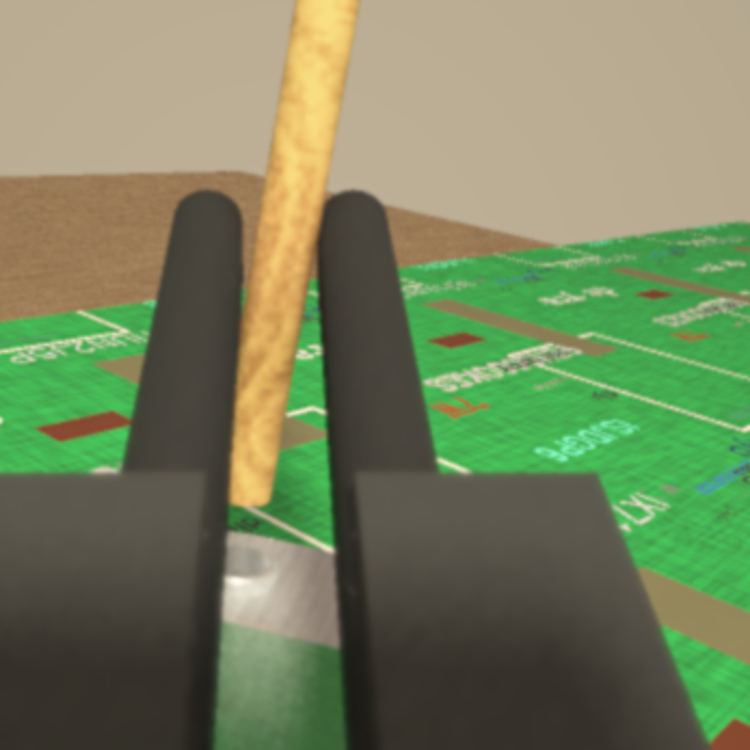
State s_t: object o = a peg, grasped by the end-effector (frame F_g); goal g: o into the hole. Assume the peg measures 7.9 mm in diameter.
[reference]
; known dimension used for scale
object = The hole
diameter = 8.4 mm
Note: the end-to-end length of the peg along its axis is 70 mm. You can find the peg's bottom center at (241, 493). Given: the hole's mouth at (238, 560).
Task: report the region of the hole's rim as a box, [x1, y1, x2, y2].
[206, 545, 268, 575]
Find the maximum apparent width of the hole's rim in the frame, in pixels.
62 px
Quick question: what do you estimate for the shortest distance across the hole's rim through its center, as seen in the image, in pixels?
30 px
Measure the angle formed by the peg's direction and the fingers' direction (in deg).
106°
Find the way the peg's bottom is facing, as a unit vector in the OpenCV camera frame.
[-0.17, 0.96, 0.21]
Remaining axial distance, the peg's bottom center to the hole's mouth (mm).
7.7 mm
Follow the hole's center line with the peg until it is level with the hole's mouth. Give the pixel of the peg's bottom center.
(236, 544)
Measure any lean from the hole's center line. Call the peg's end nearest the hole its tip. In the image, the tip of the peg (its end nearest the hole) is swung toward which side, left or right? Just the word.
left
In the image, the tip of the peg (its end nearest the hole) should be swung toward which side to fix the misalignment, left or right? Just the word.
right
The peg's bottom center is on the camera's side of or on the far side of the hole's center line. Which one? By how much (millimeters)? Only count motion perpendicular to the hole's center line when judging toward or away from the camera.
Far side, 4.3 mm
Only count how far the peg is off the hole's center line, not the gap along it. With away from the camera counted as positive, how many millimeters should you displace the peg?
-4.3 mm
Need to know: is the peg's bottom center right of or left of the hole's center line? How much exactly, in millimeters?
Left, 0.5 mm
